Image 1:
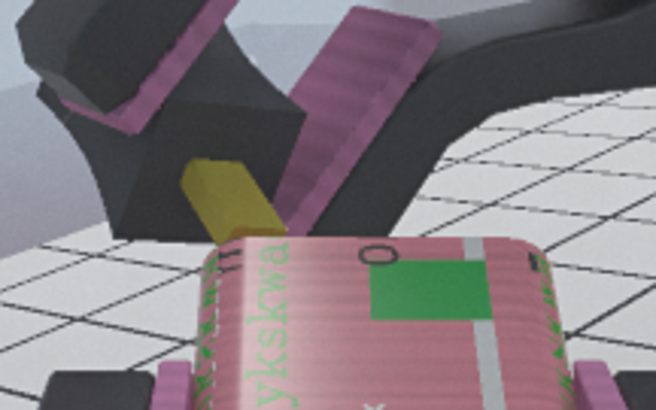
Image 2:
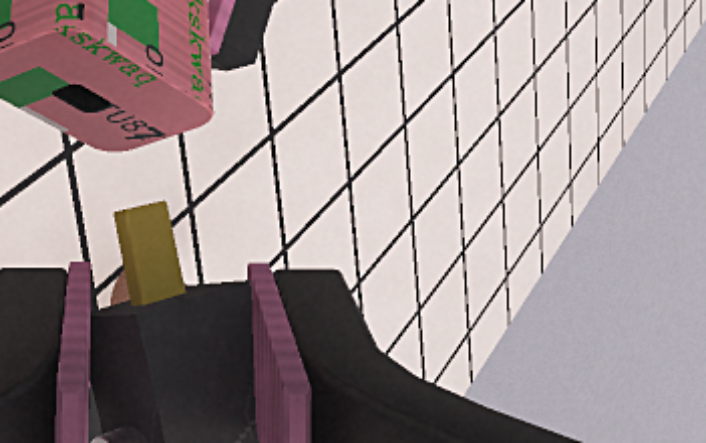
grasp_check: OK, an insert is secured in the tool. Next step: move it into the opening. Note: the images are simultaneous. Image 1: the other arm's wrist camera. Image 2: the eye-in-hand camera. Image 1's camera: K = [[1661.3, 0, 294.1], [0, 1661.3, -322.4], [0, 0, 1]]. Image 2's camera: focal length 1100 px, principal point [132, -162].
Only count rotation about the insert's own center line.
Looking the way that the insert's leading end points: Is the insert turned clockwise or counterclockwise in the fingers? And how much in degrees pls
Clockwise, 30°

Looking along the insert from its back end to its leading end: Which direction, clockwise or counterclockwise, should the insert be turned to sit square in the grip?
Counterclockwise

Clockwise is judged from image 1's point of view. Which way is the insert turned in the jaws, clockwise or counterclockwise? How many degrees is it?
Counterclockwise, 30°

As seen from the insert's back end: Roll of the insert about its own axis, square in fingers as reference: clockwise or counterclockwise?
Clockwise
